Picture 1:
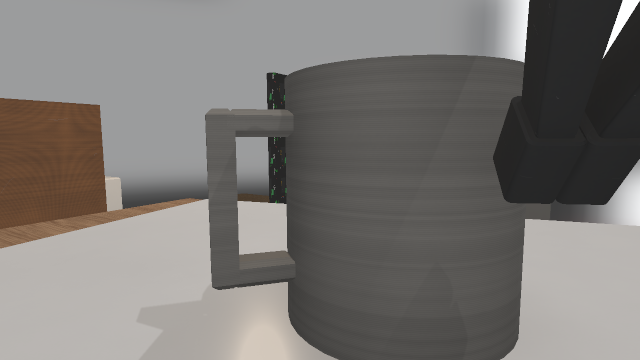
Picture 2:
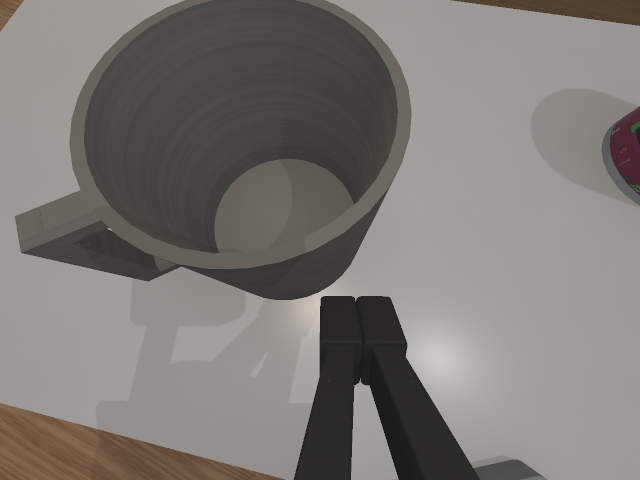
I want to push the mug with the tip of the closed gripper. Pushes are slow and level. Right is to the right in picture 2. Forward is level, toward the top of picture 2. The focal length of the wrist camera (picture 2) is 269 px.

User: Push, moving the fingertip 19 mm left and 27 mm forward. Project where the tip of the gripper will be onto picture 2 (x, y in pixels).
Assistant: (296, 234)

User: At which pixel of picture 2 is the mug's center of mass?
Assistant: (263, 199)

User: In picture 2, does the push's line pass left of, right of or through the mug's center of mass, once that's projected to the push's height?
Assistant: Through it

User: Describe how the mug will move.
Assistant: It slides along with almost no turn.
